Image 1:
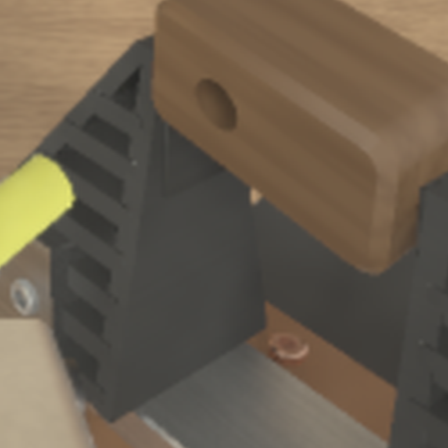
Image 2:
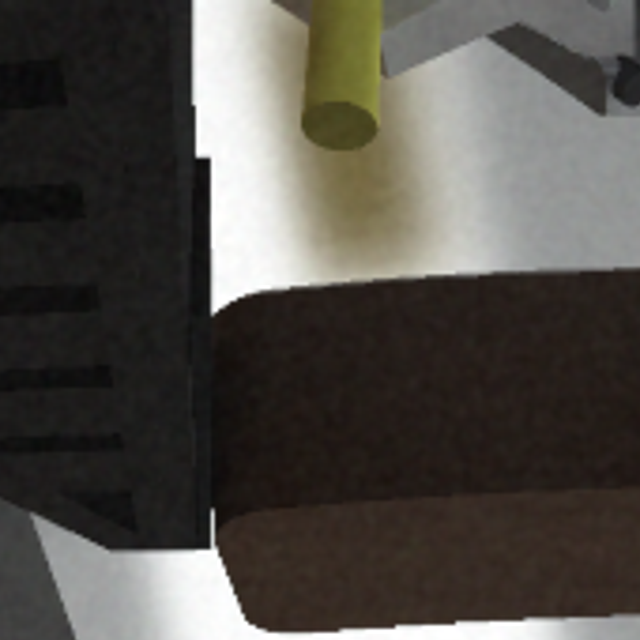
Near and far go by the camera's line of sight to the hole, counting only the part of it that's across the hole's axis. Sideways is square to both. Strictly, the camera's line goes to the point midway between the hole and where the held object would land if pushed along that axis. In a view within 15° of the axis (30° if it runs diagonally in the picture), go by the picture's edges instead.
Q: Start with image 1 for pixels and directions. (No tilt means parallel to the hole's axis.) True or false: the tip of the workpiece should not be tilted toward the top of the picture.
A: True
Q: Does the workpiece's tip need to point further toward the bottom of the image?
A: Yes
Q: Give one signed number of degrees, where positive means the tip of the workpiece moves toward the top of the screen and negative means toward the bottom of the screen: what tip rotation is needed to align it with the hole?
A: -7
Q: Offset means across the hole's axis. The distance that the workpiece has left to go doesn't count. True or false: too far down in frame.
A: False
